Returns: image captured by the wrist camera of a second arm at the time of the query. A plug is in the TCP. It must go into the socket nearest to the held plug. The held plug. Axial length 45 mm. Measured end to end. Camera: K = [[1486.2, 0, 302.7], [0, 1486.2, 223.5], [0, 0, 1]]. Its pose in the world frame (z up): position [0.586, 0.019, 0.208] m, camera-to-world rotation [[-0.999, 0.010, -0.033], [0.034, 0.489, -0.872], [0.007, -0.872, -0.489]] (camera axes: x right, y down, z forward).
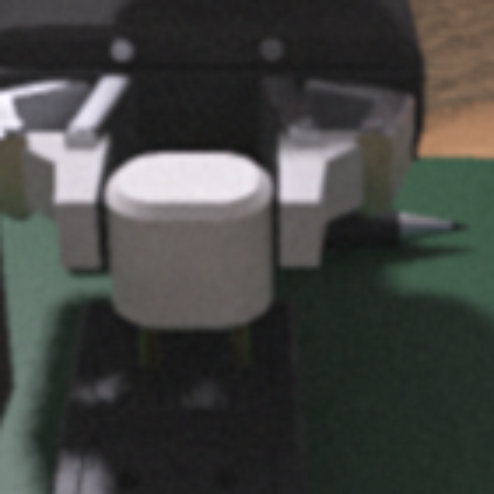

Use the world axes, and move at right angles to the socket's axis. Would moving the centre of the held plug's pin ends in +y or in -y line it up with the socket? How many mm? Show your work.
Move right ≈ -2.4 mm, along [-1.00, -0.05, 0.00]
Move away from the camera ≈ 6.9 mm, along [0.05, -1.00, 0.00]
y: -2.4 × -0.05 + 6.9 × -1.0 = -6.8 mm
So: -y, 6.8 mm
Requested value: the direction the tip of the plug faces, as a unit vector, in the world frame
[0.00, 0.00, -1.00]
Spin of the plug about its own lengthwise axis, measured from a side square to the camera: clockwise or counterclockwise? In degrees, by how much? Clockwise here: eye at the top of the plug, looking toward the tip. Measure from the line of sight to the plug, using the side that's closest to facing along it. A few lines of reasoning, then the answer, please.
Across its tip, its midline runs from (140, 365) to (249, 364)
Square to the camera, that would run from (140, 366) to (249, 362)
So it's rolled about 3° clockwise
So: clockwise, 3 degrees
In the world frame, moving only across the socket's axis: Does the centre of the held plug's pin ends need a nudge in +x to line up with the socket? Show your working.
Move right ≈ -2.4 mm, along [-1.00, -0.05, 0.00]
Move away from the camera ≈ 6.9 mm, along [0.05, -1.00, 0.00]
x: -2.4 × -1.0 + 6.9 × 0.05 = 2.7 mm
So: yes
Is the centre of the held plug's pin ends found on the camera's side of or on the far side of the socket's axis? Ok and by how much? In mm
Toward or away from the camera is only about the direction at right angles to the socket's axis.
camera's side, 6.9 mm
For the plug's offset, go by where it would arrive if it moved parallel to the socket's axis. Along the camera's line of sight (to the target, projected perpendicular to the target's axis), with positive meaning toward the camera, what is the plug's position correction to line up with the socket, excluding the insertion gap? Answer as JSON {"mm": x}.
{"mm": -6.9}
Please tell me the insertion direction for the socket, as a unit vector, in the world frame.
[0.00, 0.00, -1.00]
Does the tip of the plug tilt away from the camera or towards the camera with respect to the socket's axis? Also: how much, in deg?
0 degrees
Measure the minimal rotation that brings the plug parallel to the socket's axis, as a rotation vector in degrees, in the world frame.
[0, 0, 0]
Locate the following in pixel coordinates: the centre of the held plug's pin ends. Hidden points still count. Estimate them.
(195, 364)
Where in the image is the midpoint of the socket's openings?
(184, 366)
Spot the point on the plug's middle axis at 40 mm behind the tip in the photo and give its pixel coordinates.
(189, 199)
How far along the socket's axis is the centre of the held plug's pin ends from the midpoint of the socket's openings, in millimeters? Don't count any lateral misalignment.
5.3 mm
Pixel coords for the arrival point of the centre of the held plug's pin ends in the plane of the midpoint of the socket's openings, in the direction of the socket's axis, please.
(195, 384)
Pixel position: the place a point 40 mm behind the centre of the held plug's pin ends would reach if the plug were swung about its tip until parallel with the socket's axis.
(189, 199)
